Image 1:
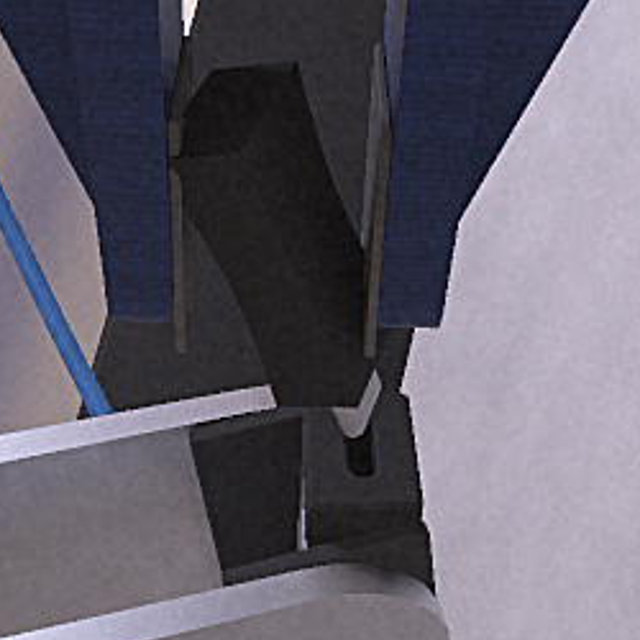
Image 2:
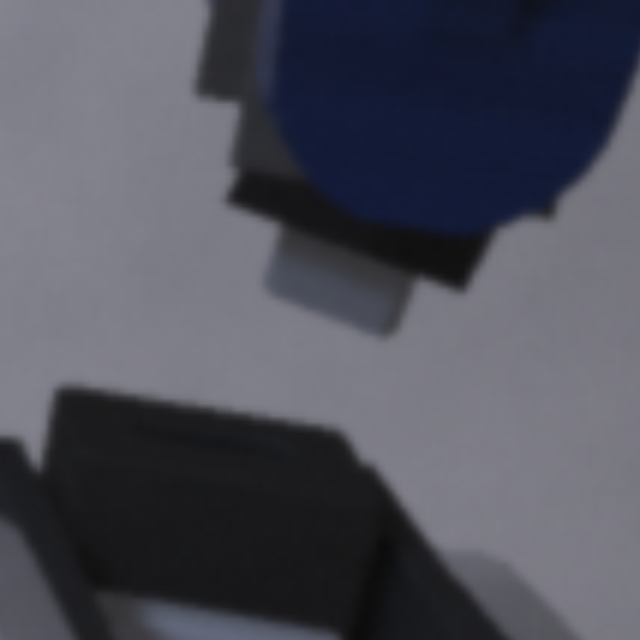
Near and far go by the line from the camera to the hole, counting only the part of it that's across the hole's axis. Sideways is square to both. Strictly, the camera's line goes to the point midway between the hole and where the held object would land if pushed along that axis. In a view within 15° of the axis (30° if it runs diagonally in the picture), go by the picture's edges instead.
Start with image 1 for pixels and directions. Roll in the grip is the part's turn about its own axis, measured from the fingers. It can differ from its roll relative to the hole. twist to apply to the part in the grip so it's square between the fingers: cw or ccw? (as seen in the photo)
ccw
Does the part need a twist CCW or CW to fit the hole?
It needs a 23° twist CCW.
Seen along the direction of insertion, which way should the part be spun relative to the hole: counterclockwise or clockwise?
It should be spun counterclockwise.
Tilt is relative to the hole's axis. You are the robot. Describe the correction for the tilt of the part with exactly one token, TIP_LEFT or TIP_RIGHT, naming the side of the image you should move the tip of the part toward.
TIP_LEFT
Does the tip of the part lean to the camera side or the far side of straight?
It leans to the far side, by 3°.
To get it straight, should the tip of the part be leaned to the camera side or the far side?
Lean it 3° to the camera side.
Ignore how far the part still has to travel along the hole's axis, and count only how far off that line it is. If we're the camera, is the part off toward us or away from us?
toward us
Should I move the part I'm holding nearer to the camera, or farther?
I should move it farther.
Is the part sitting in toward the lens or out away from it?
in
